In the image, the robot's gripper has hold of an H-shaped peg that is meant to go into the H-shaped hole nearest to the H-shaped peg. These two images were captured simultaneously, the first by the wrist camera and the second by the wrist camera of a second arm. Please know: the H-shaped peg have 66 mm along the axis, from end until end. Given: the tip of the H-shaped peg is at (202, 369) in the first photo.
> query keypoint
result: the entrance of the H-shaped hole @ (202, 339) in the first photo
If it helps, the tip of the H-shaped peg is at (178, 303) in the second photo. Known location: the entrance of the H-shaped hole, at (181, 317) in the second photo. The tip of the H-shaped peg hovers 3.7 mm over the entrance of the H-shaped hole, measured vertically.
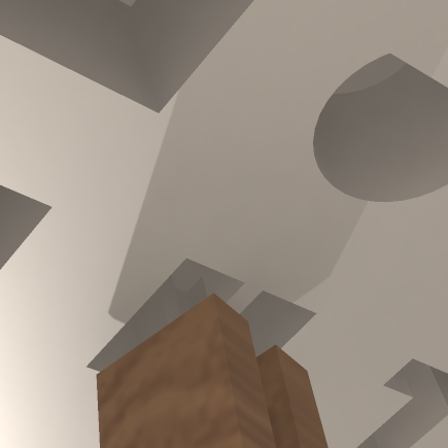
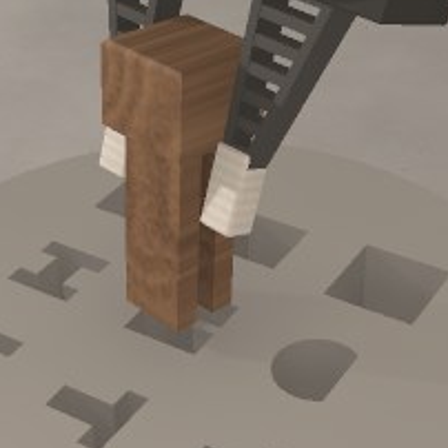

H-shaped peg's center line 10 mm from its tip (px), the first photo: (213, 439)
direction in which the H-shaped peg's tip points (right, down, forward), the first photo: [-0.09, -0.50, 0.86]
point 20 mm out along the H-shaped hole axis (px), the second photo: (178, 249)
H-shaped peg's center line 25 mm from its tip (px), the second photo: (180, 211)
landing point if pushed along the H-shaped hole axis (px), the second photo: (179, 315)
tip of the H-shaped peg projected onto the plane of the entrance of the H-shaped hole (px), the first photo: (196, 344)
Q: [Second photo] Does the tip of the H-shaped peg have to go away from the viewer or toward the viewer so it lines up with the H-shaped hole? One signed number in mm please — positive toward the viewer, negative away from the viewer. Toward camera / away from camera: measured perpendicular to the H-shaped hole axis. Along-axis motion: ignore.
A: 1
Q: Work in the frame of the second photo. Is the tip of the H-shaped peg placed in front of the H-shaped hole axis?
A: no
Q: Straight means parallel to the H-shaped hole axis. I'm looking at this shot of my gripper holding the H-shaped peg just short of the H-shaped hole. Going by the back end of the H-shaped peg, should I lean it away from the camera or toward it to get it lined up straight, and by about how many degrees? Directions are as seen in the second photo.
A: Toward the camera, 4°
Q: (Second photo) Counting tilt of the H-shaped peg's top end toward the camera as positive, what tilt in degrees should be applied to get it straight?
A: 4°
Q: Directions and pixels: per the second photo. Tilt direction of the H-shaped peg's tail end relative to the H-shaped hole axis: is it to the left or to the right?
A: right
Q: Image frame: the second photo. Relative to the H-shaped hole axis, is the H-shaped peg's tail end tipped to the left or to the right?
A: right
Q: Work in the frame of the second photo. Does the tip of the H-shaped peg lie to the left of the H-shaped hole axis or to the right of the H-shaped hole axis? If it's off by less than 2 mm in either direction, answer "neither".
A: neither
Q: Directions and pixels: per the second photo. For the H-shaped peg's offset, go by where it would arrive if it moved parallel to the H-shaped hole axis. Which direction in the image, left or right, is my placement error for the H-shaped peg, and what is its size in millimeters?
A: Left, 1 mm
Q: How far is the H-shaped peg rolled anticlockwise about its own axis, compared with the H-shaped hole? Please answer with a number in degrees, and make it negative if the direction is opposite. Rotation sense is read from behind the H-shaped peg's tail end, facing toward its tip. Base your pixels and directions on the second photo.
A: -13
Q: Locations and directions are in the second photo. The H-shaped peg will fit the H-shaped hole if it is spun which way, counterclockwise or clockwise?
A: counterclockwise
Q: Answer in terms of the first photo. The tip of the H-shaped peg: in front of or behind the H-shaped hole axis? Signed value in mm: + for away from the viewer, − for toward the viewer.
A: 0
